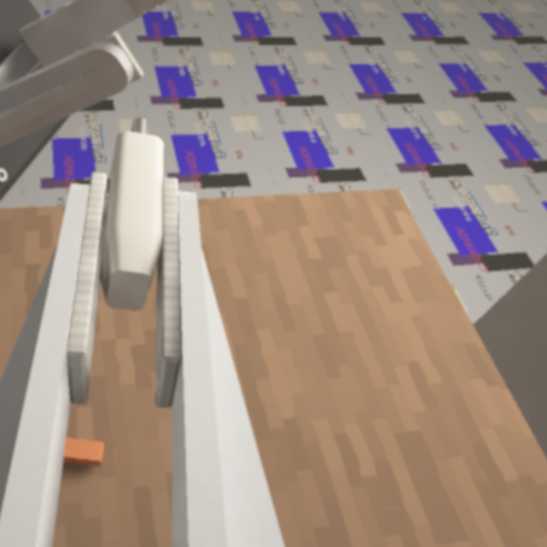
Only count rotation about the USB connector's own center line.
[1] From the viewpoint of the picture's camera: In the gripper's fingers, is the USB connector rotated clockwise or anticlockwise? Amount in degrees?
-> 6° clockwise
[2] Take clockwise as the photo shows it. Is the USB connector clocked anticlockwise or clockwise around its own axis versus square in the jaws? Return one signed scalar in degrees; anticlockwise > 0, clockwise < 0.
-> -6
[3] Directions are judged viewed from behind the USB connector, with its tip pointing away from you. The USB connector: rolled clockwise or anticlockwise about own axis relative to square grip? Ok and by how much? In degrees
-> 6° clockwise
